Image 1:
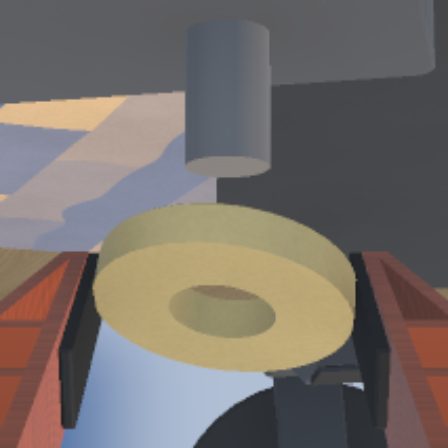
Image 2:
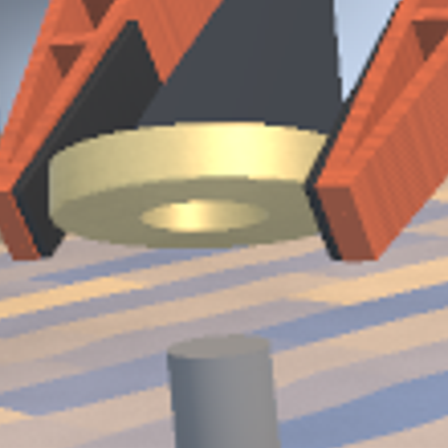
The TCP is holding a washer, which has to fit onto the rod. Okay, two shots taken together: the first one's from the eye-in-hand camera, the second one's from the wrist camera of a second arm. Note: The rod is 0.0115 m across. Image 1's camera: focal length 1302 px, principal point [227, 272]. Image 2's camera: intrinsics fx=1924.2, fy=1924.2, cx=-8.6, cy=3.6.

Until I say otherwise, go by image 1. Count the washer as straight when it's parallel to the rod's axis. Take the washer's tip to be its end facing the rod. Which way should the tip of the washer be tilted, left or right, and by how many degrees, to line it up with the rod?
Left, 7 degrees
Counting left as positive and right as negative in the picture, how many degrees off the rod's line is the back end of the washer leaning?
7°
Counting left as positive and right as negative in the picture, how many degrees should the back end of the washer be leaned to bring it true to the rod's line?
-7°
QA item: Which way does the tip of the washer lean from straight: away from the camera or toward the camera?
The tip leans 20° away from the camera.
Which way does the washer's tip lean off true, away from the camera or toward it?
Away
